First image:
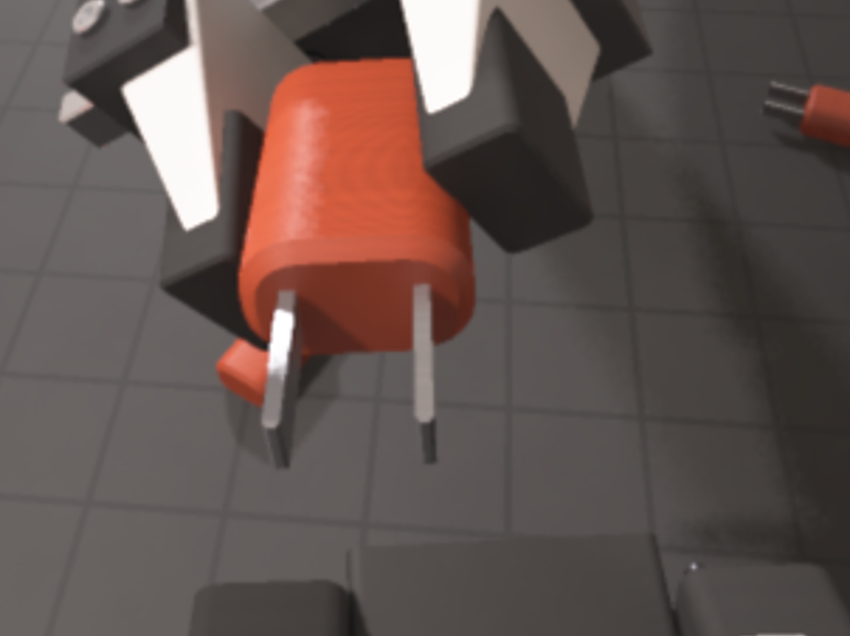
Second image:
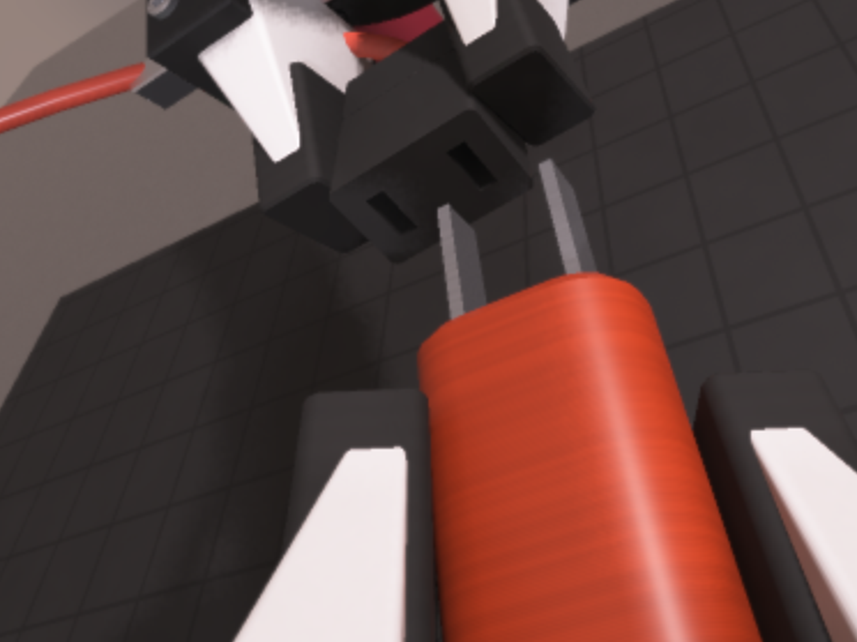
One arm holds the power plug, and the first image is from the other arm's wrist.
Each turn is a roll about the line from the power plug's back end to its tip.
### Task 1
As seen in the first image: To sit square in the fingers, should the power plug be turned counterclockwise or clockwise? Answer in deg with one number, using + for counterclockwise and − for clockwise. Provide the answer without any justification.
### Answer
28
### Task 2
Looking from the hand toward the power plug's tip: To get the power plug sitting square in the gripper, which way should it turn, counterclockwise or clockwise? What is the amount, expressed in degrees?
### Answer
28 degrees clockwise
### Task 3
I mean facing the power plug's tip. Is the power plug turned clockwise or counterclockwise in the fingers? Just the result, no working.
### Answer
Clockwise
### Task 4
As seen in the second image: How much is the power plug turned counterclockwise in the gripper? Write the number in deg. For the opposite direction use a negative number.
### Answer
28
